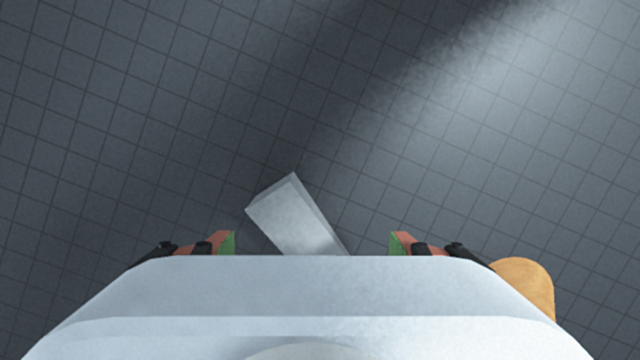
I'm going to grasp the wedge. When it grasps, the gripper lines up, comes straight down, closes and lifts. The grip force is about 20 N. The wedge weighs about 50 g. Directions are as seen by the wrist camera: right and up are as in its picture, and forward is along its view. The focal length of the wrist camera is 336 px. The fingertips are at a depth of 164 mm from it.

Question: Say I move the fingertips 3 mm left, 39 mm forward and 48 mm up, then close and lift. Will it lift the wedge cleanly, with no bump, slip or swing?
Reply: No

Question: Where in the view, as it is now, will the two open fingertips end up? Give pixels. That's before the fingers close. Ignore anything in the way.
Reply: (247, 159) and (371, 160)

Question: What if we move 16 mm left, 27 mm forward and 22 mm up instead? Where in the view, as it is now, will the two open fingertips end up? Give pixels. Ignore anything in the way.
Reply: (217, 203) and (350, 204)

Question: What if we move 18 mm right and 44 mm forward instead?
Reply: (281, 238) and (403, 238)
